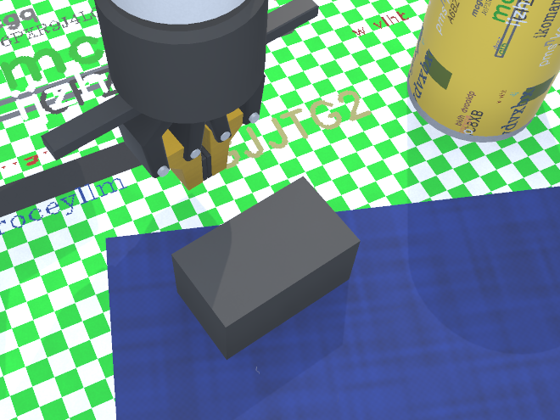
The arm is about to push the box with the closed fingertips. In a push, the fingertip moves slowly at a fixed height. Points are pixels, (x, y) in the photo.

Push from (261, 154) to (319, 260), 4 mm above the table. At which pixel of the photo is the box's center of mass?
(265, 267)

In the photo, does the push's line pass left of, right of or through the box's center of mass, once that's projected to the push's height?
Right of it

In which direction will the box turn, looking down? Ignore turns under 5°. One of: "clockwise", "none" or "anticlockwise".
clockwise
